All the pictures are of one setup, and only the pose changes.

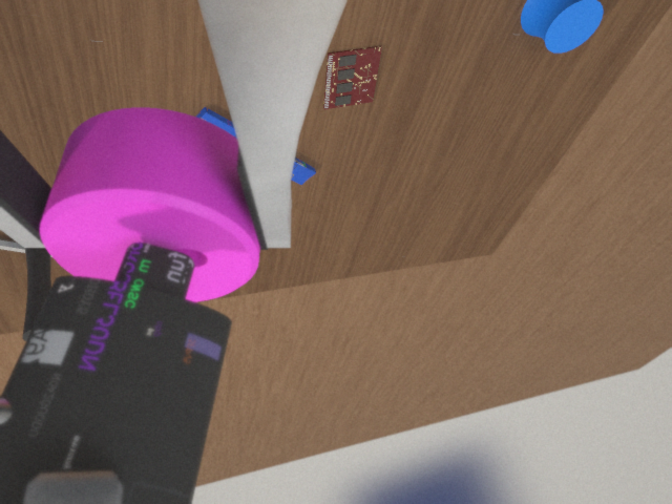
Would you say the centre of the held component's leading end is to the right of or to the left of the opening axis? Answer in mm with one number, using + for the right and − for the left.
-2.6
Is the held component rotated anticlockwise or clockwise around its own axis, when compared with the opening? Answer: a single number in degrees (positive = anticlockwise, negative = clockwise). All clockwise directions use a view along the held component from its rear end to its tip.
-19.1
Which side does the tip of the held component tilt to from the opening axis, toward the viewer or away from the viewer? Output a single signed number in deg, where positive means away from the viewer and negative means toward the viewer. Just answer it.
4.8
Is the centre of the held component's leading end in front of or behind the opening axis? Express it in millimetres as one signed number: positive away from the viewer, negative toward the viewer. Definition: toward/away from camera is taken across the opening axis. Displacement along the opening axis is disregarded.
-6.4
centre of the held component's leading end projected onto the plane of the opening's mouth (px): (164, 243)

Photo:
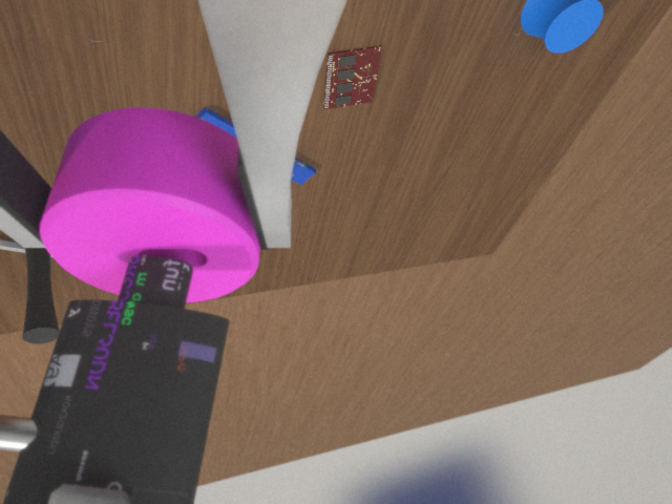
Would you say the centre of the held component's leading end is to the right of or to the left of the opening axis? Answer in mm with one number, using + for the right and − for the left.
-2.3
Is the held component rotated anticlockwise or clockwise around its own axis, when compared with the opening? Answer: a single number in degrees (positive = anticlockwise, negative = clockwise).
-1.7
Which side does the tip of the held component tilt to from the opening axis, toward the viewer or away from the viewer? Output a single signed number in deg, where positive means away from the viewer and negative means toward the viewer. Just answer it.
-7.0
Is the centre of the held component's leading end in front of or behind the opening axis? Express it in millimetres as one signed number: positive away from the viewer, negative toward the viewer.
1.0
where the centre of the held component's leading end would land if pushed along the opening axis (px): (162, 258)

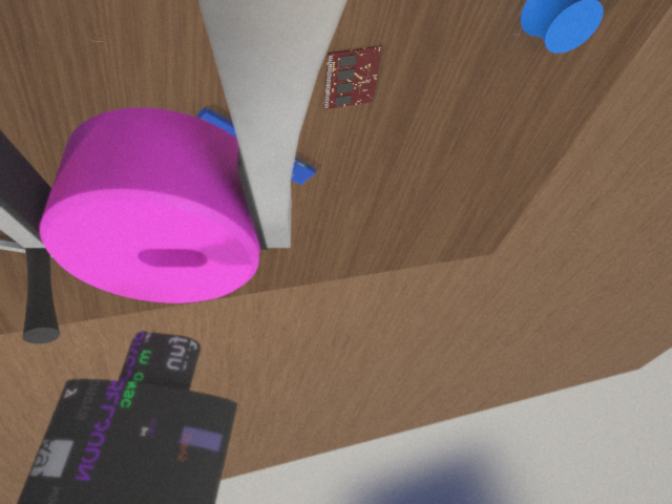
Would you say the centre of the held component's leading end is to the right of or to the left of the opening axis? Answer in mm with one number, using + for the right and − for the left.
2.0
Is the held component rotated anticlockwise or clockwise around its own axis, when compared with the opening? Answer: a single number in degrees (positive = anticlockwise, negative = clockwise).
-0.4
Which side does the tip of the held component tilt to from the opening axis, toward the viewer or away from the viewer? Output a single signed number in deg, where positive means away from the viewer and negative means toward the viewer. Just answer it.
0.4
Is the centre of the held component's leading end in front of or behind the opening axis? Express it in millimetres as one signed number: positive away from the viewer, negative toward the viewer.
1.3
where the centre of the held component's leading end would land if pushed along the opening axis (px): (180, 262)

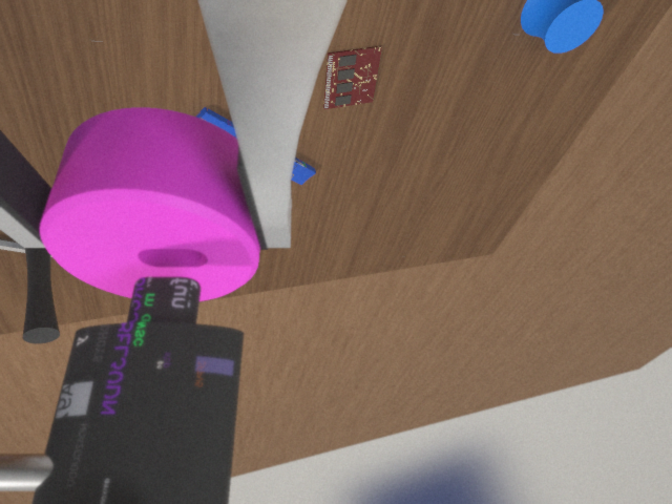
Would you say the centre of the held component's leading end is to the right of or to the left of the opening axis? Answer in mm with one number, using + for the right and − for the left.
0.0
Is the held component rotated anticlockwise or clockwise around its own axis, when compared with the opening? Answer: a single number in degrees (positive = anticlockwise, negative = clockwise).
0.0
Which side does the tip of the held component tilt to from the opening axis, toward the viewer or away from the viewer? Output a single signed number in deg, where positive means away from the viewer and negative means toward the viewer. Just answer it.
0.0
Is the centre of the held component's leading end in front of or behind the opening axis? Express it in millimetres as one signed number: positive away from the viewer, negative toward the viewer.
0.0
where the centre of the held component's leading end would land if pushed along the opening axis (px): (172, 258)

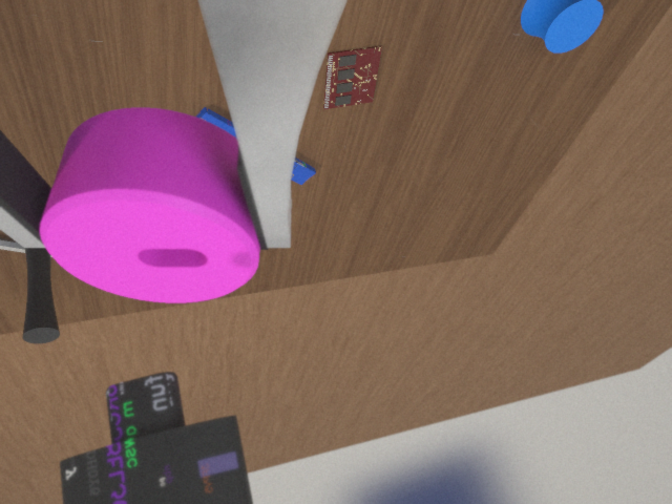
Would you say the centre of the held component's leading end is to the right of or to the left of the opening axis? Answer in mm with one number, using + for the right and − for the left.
-2.1
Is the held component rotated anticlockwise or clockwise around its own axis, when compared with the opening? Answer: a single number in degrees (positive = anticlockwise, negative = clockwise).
1.4
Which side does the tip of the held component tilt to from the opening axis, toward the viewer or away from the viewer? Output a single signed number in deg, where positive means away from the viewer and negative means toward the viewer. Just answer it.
-5.1
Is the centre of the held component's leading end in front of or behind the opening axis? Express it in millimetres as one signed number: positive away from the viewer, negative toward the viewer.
4.5
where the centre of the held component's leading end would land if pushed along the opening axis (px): (162, 265)

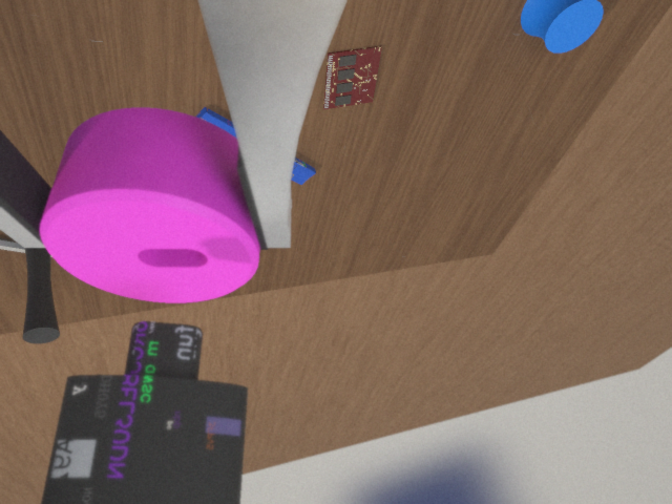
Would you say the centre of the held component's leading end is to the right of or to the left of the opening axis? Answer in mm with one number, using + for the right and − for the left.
1.6
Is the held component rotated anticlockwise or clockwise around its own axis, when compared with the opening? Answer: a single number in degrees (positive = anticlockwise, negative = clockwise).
-15.1
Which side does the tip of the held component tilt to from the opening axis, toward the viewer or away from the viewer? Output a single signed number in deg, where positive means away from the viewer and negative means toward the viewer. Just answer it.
-4.8
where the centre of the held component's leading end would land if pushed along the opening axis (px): (179, 258)

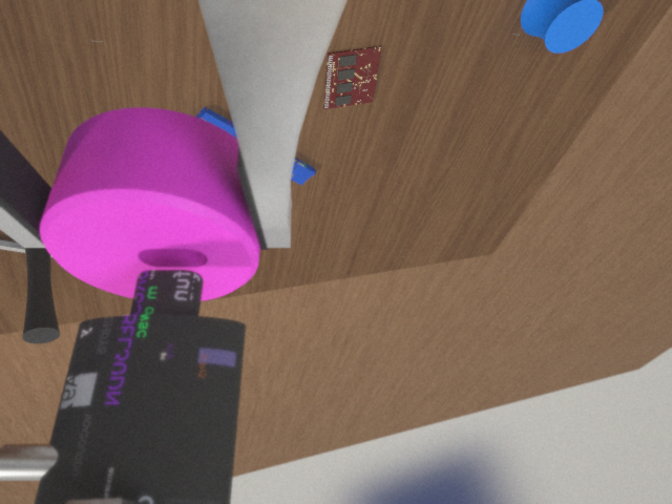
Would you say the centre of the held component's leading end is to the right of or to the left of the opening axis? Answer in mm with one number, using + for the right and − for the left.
0.3
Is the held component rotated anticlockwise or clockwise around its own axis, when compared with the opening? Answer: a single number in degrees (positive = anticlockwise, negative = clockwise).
0.0
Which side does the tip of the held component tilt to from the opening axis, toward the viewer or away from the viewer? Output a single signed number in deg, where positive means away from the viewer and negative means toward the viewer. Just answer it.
0.0
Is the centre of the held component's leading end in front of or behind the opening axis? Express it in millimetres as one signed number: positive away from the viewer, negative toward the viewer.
0.2
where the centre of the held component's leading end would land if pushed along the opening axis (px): (174, 259)

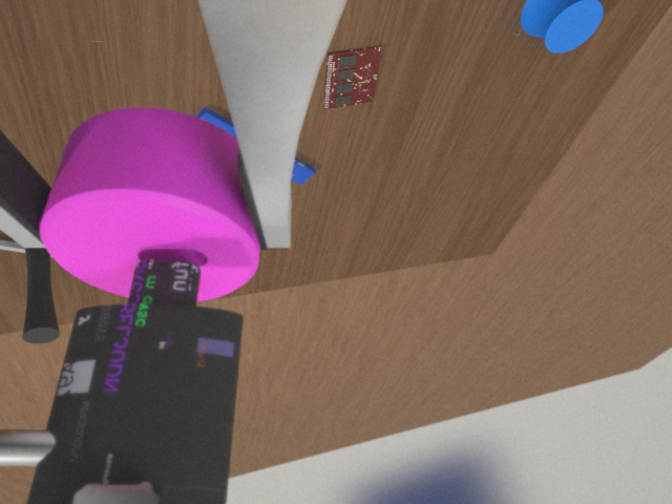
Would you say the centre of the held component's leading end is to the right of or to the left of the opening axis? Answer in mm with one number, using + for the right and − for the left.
-0.5
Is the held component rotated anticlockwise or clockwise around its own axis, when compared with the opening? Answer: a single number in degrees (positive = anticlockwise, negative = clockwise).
-2.9
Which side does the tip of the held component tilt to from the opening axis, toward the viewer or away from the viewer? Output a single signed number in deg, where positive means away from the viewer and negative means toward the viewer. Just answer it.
0.0
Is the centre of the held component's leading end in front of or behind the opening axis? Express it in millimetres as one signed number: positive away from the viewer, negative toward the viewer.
0.2
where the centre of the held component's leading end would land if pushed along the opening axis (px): (170, 258)
